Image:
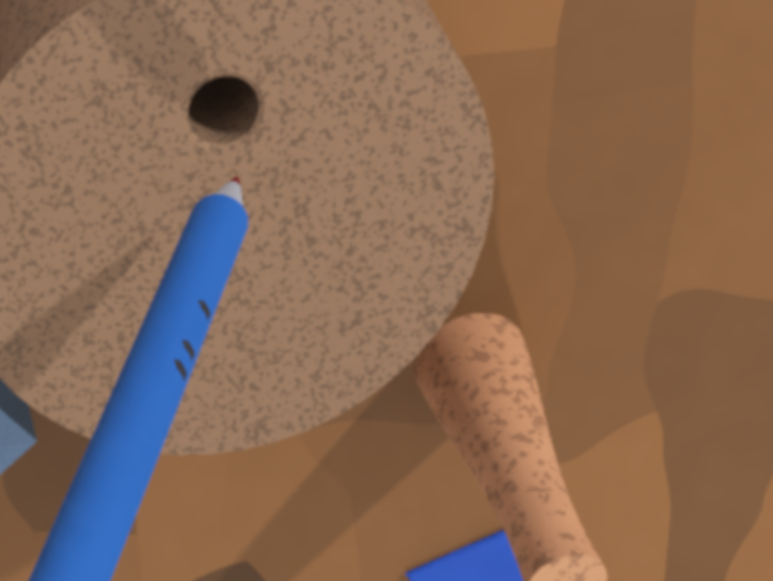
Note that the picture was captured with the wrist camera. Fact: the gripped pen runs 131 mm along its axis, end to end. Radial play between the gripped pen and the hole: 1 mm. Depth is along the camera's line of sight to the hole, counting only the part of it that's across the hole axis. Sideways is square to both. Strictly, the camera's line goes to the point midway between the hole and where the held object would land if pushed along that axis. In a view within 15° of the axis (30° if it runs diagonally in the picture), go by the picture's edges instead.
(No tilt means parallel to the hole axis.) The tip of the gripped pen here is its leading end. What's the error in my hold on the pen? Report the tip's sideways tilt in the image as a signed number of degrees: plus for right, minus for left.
19°
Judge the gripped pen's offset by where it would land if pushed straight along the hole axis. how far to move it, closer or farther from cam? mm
closer, 5 mm
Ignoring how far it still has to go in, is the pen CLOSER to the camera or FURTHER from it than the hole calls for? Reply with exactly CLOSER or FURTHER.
FURTHER
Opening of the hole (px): (223, 112)
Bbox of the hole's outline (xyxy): [188, 78, 259, 146]
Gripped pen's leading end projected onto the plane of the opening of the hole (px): (227, 148)
